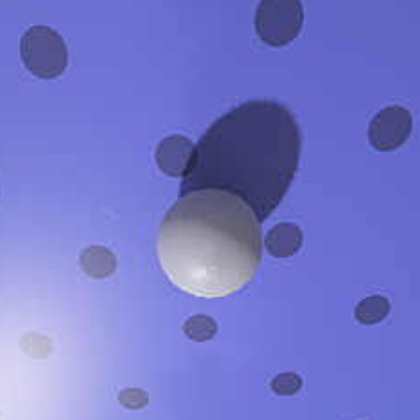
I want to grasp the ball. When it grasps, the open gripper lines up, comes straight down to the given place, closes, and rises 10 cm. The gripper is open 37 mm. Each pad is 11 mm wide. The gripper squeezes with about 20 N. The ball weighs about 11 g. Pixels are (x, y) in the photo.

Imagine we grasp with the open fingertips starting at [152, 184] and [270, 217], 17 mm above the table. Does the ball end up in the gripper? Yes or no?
No
